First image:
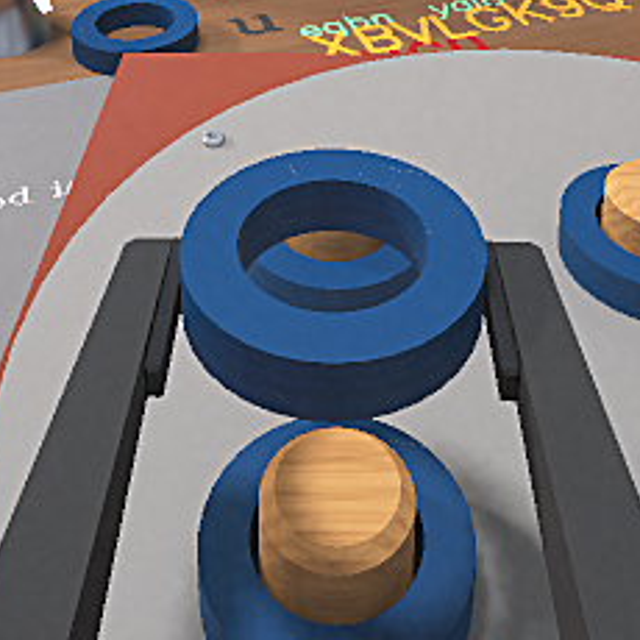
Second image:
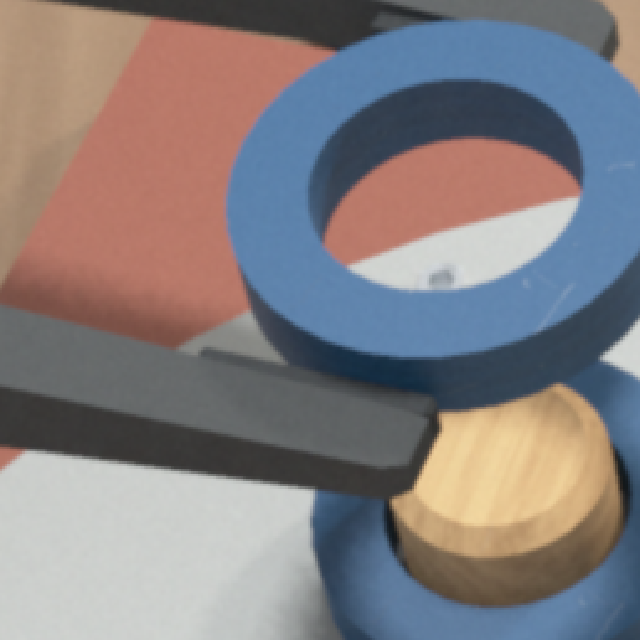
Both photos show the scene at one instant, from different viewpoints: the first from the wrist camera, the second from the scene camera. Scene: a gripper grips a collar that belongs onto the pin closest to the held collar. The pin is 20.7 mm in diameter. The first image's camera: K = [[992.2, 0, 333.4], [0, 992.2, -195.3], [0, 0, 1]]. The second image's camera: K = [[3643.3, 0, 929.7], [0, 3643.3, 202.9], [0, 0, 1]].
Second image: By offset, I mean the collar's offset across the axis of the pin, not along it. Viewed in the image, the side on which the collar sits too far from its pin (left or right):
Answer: Right
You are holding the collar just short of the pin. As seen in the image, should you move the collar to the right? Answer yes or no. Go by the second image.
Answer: No
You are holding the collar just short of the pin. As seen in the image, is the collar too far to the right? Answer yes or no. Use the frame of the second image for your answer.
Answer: Yes
